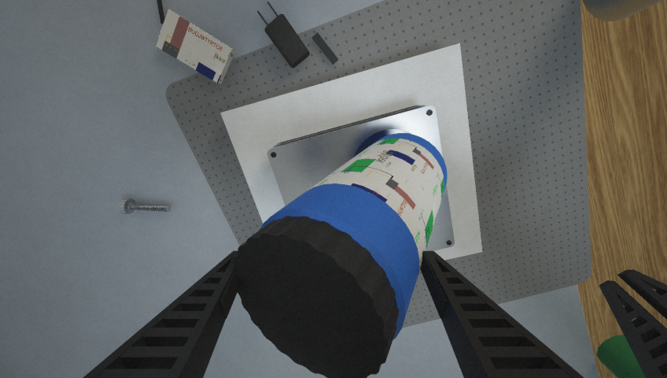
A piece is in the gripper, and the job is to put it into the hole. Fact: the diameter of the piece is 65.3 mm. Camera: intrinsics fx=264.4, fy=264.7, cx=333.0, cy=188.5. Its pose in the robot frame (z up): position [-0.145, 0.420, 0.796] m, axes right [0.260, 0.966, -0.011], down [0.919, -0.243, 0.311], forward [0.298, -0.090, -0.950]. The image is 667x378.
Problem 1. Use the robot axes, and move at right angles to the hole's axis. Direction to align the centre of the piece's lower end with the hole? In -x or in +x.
+x
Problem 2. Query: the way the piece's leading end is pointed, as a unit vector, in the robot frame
[0.01, 0.46, -0.89]
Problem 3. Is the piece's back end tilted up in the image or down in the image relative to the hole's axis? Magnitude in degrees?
down, 6°
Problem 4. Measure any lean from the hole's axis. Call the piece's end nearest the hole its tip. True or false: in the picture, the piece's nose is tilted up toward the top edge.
True
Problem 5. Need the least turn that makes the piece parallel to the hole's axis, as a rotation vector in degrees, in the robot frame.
[-27, 1, 0]
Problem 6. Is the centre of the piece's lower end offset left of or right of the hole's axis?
right
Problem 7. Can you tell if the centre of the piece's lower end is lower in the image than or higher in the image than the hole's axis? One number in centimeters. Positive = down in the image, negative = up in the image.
-0.29
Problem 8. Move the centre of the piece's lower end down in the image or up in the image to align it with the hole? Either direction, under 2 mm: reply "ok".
down
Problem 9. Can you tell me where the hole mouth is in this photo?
(390, 169)
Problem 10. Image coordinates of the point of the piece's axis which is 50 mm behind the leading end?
(382, 200)
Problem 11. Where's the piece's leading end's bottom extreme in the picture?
(400, 208)
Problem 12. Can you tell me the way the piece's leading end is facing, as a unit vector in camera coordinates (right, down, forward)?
[0.46, -0.38, 0.81]
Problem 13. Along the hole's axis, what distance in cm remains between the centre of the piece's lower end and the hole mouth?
Unclear at this size: probably 0.90 to 3.40 cm. A closer look would help.
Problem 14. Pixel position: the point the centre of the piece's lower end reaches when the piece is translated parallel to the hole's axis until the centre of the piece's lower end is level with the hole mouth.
(395, 166)
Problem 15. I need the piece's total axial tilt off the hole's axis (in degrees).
27°
